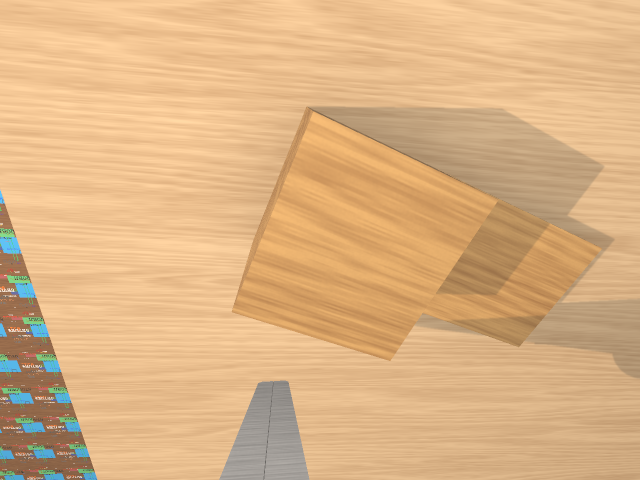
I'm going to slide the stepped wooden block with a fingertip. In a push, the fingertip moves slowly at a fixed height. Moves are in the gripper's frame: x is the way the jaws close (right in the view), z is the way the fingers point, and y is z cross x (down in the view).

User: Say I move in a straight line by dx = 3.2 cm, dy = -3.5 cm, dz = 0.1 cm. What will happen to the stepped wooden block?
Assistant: It slides along with almost no turn.
